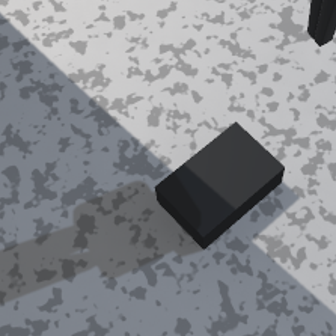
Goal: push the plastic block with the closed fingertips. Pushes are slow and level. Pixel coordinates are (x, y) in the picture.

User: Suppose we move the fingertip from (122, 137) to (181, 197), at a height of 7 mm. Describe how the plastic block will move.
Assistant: It slides, and turns counterclockwise by about 20° (seen from above).
